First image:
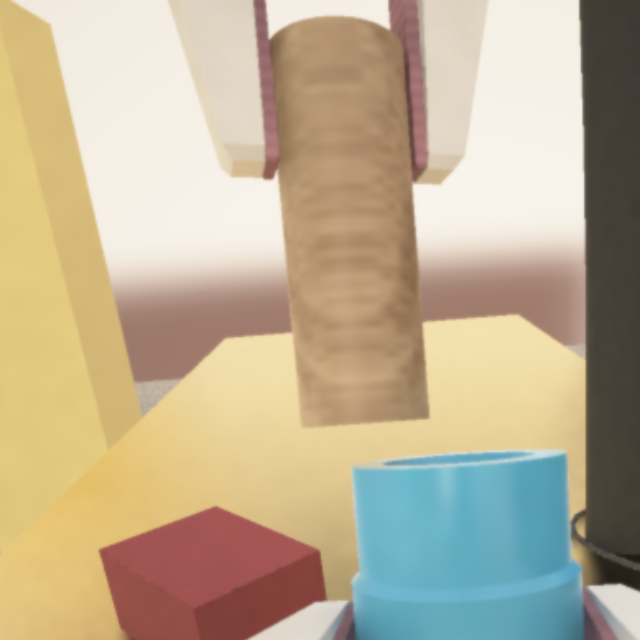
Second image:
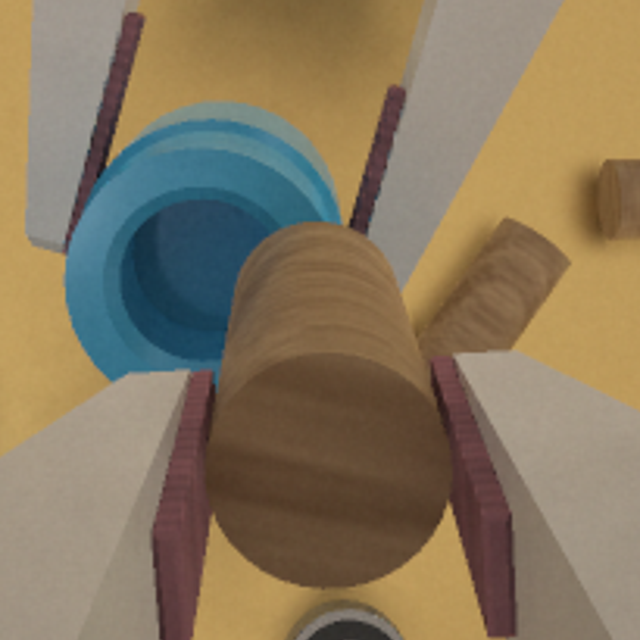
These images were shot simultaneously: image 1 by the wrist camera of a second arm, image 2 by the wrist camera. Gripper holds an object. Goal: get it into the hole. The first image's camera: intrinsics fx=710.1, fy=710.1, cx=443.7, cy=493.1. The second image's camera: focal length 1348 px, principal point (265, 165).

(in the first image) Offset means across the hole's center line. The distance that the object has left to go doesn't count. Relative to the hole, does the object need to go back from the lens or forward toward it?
Back from the lens, 2.5 mm.
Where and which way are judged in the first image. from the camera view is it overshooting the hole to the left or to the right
to the left
